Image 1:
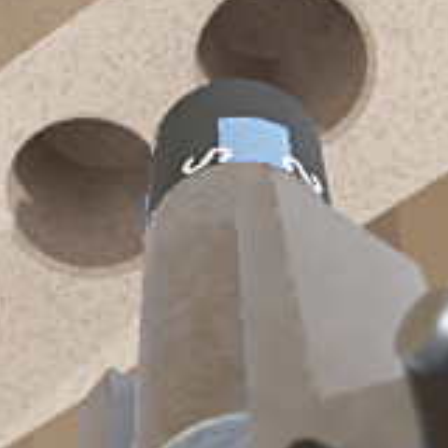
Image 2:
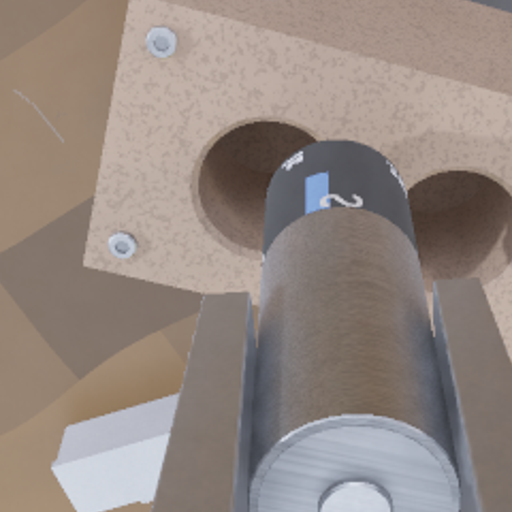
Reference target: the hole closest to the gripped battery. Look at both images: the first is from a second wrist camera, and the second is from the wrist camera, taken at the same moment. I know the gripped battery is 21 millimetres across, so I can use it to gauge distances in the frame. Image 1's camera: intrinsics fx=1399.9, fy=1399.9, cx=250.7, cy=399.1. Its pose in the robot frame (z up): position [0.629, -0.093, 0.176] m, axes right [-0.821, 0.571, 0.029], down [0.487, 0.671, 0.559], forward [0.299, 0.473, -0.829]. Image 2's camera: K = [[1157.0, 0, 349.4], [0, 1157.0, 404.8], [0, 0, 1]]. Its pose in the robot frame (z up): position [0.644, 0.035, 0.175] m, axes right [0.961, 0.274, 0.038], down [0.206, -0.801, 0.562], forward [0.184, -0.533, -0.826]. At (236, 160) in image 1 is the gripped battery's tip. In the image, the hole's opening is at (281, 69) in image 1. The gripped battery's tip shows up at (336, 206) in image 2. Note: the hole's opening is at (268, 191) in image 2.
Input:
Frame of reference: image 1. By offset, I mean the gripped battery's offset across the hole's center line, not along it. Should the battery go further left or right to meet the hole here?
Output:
right

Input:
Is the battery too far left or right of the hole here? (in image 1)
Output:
left

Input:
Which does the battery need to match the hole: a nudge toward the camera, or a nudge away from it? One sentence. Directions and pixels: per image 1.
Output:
It needs a nudge toward the camera.

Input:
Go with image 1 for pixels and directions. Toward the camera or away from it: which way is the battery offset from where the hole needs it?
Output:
Away
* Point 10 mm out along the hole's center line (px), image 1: (285, 100)
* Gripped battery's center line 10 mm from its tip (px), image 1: (238, 195)
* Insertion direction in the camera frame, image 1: [-0.03, -0.56, 0.83]
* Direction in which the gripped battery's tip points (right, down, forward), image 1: [-0.03, -0.56, 0.83]
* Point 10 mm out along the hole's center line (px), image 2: (267, 219)
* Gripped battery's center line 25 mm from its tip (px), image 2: (341, 286)
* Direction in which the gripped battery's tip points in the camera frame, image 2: [-0.03, -0.56, 0.83]
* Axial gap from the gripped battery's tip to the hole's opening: 7.8 mm
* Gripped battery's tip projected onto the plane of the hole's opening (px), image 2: (335, 184)
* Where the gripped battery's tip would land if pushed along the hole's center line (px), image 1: (234, 134)
